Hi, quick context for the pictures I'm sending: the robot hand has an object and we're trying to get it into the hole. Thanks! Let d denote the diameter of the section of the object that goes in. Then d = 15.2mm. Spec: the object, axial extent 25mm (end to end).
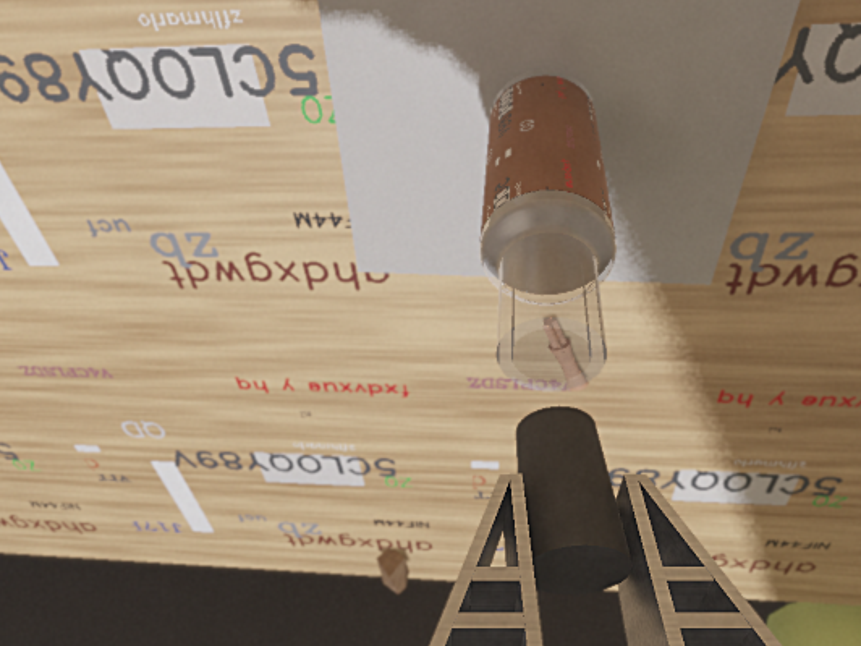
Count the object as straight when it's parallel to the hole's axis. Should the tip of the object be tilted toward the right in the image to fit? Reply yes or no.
yes

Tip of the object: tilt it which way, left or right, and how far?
5° to the right

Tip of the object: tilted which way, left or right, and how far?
5° to the left

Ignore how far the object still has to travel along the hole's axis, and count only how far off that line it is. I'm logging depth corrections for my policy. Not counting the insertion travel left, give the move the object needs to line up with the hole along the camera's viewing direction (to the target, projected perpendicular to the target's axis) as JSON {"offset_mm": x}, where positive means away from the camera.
{"offset_mm": 2.0}

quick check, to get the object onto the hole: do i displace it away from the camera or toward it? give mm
away from the camera, 2.0 mm
